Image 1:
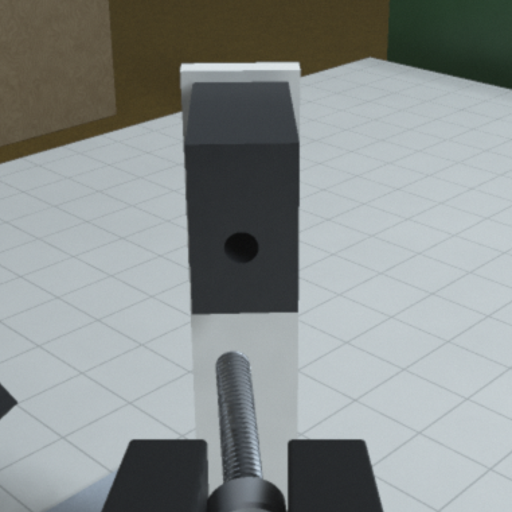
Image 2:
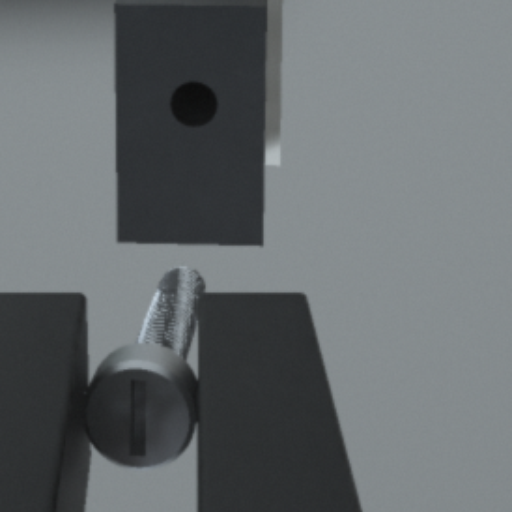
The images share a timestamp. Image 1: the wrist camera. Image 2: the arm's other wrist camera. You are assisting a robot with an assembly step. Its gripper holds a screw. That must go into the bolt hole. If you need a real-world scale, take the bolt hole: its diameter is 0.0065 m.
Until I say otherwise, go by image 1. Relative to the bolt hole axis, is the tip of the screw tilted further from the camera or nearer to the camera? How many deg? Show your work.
If it were straight, the screw would be seen about 32° from end-on
It's seen about 37° from end-on
Its tail end leans 37 - 32 = 5° further from the camera, so its tip points nearer to the camera
Final answer: 5° nearer
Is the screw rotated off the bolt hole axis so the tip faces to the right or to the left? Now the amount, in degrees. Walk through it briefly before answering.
Tip at [232, 364]
20 mm back along its center line: [241, 462]
If it were straight, that would be at [232, 450]
The difference has a component of 8.7 px to the right
At about 8.09 px/mm, that's 8.7 / 8.09 = 1.1 mm
Its tail end leans asin(1.1 / 20) = 3° that way, so its tip points to the left
Final answer: 3° left
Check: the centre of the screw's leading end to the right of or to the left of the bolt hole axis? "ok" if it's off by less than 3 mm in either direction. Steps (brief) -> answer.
Tip at [232, 364], bolt hole at [241, 247]
Gap along the axis ≈ 48.3 mm
Pushed straight in, it lands at [232, 225]
Its miss has a component of 8.6 px to the left
Scale that way ≈ 5.38 px/mm
Offset = 8.6 / 5.38 = 1.6 mm
Final answer: ok
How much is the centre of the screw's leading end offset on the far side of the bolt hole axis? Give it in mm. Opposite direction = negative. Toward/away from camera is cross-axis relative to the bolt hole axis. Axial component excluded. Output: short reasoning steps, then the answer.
Image 1: tip at [232, 364], bolt hole at [241, 247]
Image 2: tip at [183, 287], bolt hole at [193, 104]
Let g be the gap along the axis, d the offset away from image 1's camera, and s the offset to the right in image 1
s ≈ -1.6 mm
In image 1 it looks 16.3 mm out along the axis: 0.43 g + 0.9 d + 0.01 s = 16.3
In image 2 it looks 18.9 mm out along the axis: 0.31 g - 0.94 d + 0.16 s = 18.9
Solving: g = 47.7 mm, d = -4.7 mm
Final answer: -4.7
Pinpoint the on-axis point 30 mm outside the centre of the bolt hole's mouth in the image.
[242, 328]
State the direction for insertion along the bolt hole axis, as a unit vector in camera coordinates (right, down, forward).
[-0.05, -0.41, 0.91]
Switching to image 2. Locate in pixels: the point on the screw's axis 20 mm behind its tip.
[157, 361]
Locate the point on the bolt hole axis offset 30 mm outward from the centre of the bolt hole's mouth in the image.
[179, 182]
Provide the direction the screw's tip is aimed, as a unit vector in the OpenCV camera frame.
[0.10, -0.13, 0.99]
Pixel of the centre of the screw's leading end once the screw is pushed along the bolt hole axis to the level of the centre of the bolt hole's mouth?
[205, 137]
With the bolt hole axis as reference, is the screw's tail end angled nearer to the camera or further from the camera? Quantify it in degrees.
5° nearer
